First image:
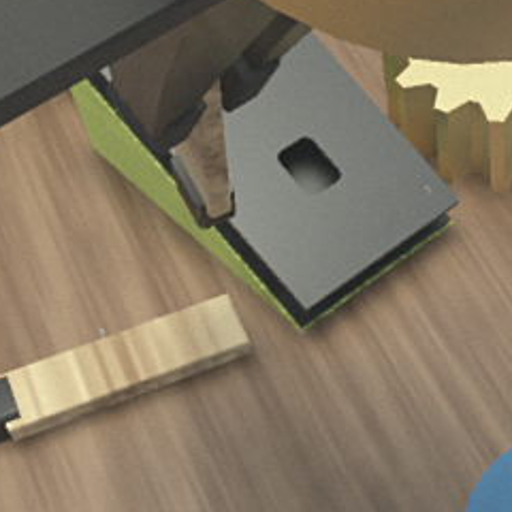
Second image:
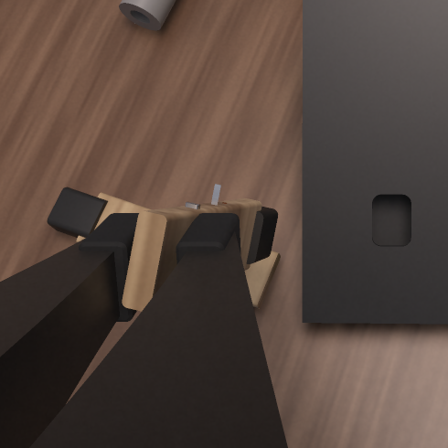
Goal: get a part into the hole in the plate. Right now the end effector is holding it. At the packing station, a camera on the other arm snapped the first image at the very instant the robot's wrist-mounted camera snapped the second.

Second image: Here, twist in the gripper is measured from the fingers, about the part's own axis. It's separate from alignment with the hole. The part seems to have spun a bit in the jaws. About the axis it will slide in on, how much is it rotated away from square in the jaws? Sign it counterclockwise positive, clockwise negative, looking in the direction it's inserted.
-12°

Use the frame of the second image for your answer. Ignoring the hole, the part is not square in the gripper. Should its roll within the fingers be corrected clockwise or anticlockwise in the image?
Anticlockwise

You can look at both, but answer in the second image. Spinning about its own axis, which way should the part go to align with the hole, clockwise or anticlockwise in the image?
It should go anticlockwise.

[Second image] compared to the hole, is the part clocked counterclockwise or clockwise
clockwise

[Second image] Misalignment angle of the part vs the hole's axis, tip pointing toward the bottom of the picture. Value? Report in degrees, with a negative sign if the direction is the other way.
0

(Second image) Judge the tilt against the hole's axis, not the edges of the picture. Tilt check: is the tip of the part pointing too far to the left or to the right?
right

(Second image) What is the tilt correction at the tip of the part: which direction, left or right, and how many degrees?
Left, 6°

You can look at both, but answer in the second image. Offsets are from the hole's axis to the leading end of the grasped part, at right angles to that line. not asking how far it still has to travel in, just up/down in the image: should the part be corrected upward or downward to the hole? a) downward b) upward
b
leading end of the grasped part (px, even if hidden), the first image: (206, 200)
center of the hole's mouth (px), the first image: (309, 166)
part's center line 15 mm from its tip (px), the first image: (201, 165)
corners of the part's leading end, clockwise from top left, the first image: (175, 185), (211, 169), (237, 215), (201, 231)
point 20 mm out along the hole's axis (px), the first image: (319, 114)
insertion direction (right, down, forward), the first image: [-0.24, 0.28, 0.93]
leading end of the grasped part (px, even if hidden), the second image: (257, 230)
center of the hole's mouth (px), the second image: (391, 220)
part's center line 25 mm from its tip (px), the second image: (218, 241)
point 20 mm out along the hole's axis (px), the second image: (390, 226)
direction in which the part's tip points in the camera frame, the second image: [0.14, -0.02, 0.99]
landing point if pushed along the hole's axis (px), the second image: (271, 224)
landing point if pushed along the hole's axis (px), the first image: (204, 243)

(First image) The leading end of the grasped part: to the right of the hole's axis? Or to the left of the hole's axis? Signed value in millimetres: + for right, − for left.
-18.2

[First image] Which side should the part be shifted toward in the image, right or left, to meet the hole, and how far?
Right, 18.2 mm
